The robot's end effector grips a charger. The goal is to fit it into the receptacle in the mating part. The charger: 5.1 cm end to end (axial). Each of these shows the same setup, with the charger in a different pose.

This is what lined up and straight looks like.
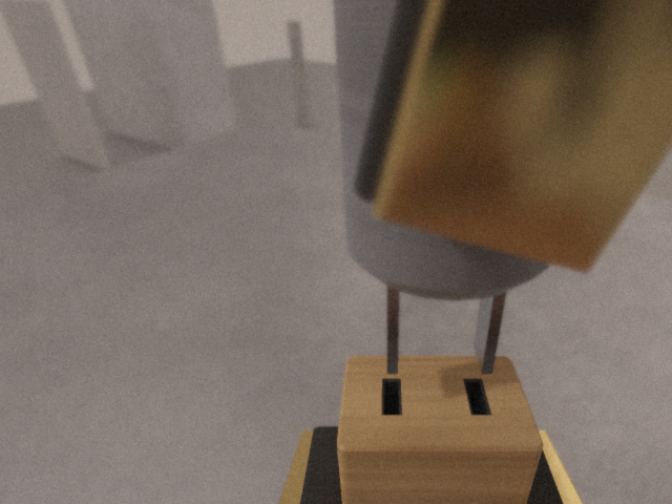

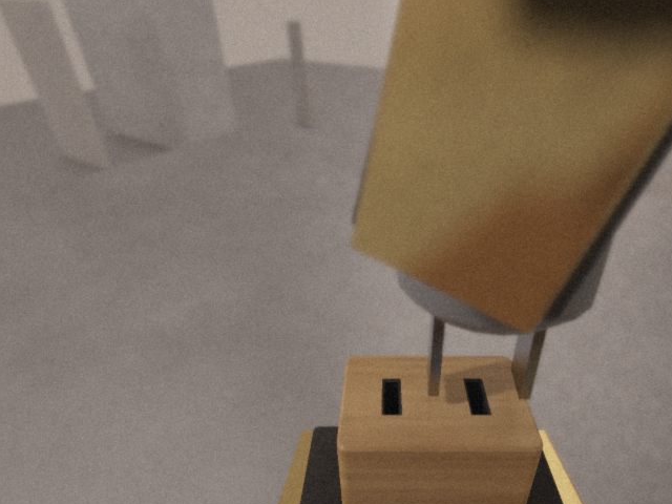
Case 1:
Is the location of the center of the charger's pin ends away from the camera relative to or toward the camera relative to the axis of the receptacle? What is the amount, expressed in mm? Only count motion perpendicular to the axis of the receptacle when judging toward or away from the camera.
Away, 1 mm

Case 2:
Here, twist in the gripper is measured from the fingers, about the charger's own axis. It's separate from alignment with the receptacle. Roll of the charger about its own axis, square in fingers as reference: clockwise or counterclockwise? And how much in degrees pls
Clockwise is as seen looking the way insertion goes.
Counterclockwise, 22 degrees

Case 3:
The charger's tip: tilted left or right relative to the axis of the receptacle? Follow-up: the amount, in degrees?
0 degrees

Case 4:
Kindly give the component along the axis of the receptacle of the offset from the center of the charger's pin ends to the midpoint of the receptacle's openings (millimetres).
2 mm

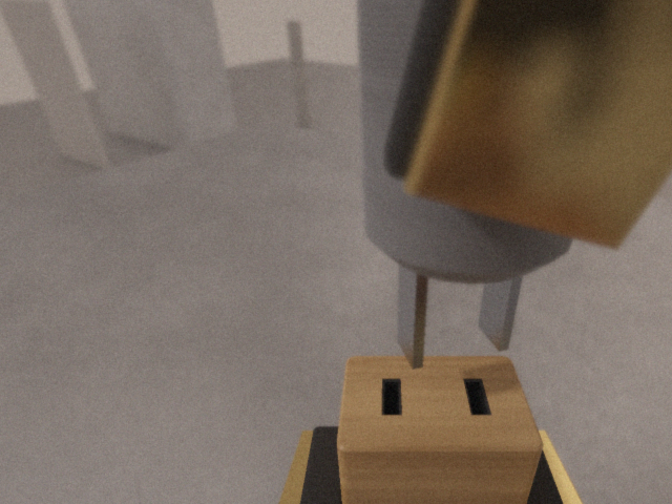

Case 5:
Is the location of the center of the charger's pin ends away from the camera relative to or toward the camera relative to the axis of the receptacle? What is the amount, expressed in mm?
Away, 2 mm

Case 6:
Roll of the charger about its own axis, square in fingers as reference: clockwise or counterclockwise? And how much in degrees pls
Counterclockwise, 17 degrees

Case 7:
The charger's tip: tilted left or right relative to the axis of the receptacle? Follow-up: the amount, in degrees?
0 degrees

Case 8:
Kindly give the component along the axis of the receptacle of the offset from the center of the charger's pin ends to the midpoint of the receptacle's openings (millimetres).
8 mm

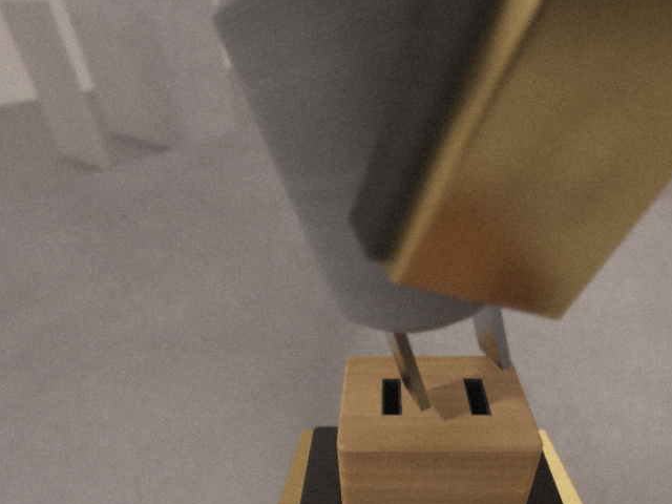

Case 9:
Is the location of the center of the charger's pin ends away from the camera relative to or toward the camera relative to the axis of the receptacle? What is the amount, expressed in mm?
0 mm

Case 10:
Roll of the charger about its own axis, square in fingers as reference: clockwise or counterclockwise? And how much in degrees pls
Counterclockwise, 7 degrees

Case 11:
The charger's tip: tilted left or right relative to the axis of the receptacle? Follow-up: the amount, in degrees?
Right, 17 degrees

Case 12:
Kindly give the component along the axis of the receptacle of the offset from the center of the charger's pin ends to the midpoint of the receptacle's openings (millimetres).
4 mm

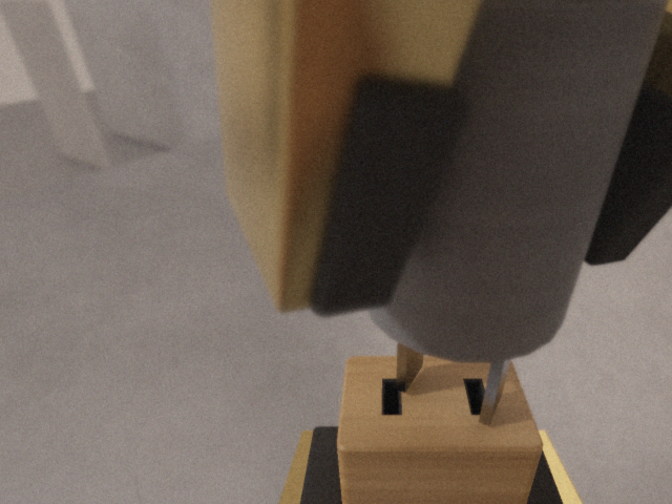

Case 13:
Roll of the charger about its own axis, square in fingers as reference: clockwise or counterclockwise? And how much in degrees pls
Counterclockwise, 32 degrees

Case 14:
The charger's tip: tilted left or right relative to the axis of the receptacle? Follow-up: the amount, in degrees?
Left, 1 degree

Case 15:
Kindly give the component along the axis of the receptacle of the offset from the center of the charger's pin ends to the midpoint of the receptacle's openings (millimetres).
1 mm

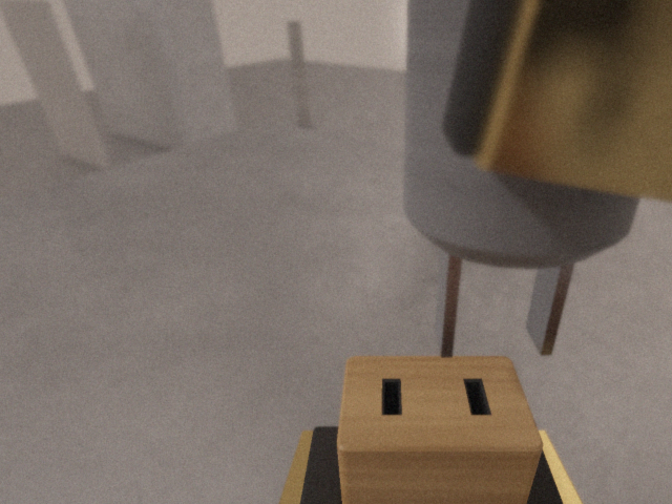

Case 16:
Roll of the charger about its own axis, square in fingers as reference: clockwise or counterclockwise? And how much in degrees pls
Counterclockwise, 2 degrees

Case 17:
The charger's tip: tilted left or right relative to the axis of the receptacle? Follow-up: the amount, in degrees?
0 degrees

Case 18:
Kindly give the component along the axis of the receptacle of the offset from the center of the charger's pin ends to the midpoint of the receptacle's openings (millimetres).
11 mm

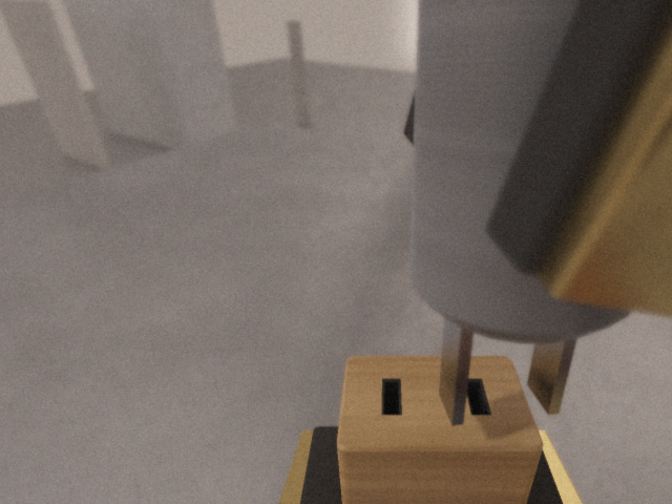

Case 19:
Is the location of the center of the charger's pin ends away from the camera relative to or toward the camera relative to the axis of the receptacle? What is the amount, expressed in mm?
Toward, 4 mm

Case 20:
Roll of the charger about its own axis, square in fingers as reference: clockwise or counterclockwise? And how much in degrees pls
0 degrees

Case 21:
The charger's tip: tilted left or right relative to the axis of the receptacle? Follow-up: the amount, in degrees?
Right, 1 degree

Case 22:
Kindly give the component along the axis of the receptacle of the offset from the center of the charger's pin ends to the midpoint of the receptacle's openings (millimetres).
4 mm

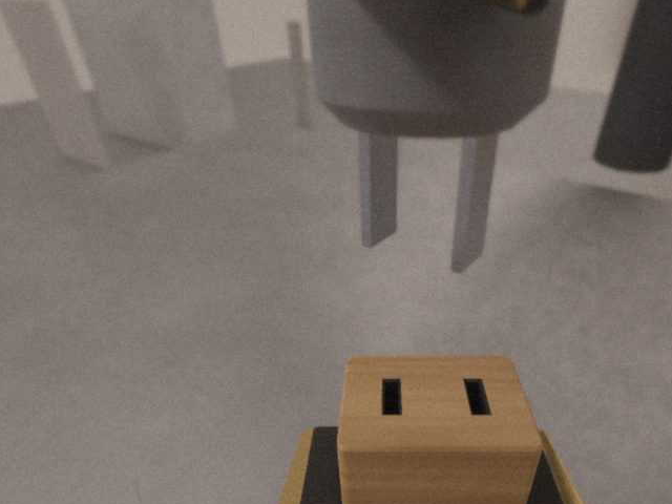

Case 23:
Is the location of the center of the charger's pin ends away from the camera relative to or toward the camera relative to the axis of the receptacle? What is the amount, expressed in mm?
Away, 3 mm

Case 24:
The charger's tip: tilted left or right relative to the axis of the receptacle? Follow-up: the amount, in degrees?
0 degrees

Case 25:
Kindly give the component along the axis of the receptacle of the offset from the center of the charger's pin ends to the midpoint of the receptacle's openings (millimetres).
22 mm
